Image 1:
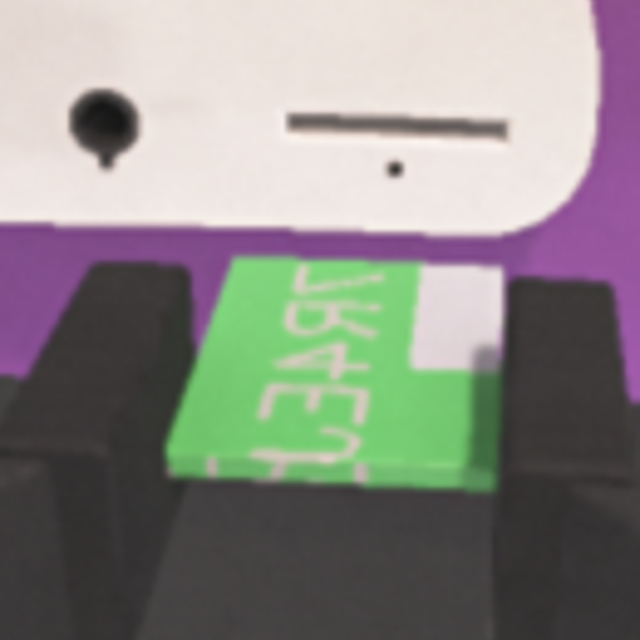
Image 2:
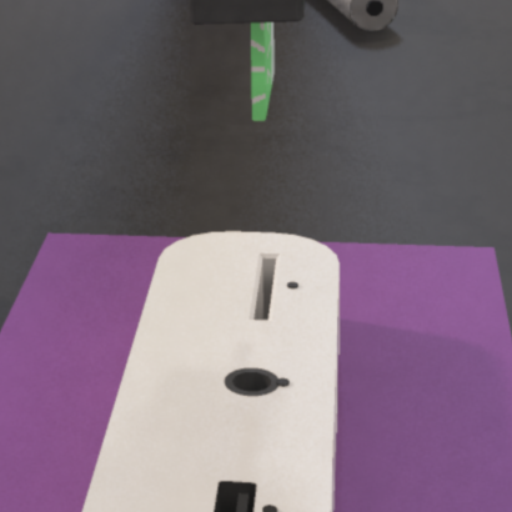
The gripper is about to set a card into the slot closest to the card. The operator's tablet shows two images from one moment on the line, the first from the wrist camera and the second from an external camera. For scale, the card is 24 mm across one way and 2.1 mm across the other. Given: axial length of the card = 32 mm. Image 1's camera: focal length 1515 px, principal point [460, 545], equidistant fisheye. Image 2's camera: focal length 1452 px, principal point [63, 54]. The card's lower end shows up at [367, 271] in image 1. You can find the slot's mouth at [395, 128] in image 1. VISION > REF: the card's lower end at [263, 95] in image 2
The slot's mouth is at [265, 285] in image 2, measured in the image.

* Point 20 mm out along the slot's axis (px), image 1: [381, 202]
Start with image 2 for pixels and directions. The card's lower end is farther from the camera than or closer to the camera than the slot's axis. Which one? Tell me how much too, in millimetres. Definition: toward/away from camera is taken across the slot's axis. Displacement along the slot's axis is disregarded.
0.0 mm
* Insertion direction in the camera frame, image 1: [0.03, -0.60, 0.80]
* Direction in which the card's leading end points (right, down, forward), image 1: [0.03, -0.60, 0.80]
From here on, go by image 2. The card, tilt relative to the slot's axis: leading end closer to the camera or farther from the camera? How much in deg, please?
Closer, 0.1°
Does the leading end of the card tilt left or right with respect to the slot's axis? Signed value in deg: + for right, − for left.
0.0
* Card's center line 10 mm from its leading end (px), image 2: [262, 38]
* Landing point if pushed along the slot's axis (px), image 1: [395, 130]
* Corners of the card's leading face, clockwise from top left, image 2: [262, 73], [274, 73], [265, 120], [252, 120]
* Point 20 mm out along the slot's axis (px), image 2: [263, 179]
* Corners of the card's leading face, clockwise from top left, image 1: [235, 256], [502, 267], [501, 287], [236, 277]
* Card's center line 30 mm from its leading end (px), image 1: [332, 456]
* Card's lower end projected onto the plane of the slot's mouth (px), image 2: [266, 285]
